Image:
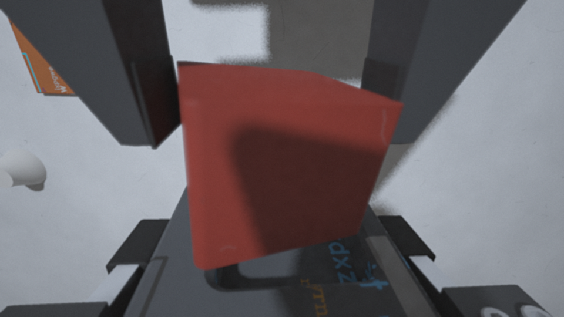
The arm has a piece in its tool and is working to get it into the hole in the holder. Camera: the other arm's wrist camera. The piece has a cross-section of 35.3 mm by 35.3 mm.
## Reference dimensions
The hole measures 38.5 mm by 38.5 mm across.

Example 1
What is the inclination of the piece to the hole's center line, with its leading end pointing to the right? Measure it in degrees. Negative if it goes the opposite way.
-4
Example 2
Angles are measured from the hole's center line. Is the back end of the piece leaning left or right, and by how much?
Right, 4°
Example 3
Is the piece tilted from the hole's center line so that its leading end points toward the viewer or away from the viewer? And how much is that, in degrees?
Toward, 1°
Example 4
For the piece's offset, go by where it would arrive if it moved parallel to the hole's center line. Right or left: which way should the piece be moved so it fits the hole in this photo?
right
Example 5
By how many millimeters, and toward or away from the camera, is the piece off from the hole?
4.5 mm toward the camera.
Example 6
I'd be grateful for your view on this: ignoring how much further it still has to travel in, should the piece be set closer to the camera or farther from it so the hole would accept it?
farther
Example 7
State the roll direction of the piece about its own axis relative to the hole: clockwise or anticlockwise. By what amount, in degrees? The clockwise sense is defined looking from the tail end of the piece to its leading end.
Anticlockwise, 17°
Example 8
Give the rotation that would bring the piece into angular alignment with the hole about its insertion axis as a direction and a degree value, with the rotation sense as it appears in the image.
clockwise 17 deg
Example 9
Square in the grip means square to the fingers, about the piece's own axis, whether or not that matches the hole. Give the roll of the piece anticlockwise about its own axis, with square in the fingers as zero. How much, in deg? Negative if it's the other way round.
19
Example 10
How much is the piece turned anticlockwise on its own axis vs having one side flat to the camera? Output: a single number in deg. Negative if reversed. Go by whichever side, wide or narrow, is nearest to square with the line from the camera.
21
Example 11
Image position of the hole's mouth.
(289,220)
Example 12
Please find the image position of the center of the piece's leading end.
(263,197)
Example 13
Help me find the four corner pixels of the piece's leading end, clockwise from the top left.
(185,169), (297,160), (363,233), (194,273)
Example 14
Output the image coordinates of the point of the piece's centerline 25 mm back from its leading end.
(273,97)
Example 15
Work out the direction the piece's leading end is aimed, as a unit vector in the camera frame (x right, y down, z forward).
[-0.12, 0.88, 0.47]
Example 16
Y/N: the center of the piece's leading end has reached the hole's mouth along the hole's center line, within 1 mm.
No
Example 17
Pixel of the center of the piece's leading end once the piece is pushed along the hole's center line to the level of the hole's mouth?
(263,230)
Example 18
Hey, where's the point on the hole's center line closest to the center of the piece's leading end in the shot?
(291,188)
